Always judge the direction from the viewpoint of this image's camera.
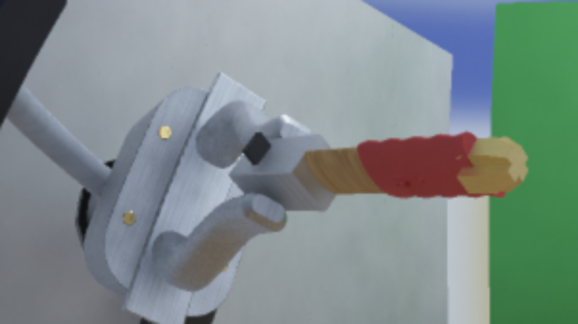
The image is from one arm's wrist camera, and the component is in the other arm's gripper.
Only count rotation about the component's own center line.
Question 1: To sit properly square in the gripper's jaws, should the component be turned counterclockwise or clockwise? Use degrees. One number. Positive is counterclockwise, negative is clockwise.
16
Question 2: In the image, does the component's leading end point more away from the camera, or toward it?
Toward
